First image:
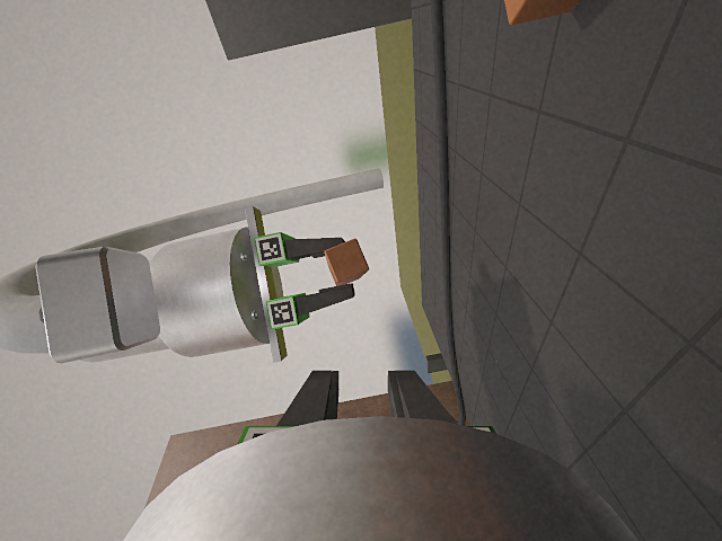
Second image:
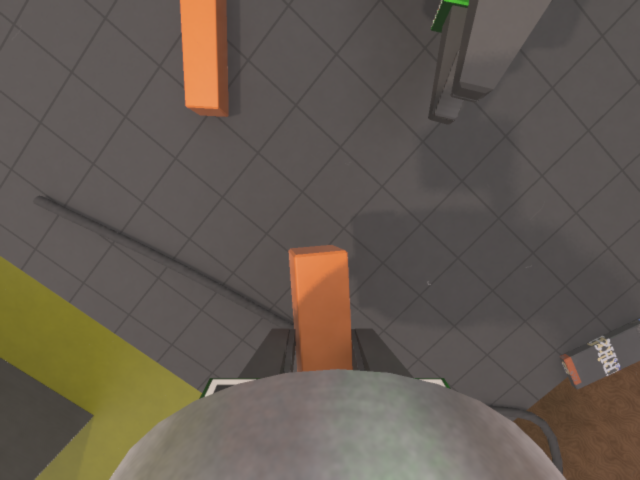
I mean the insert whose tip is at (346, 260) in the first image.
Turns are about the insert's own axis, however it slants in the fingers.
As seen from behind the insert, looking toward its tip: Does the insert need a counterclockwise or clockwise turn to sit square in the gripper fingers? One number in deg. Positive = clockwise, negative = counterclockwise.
-12
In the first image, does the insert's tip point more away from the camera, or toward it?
toward
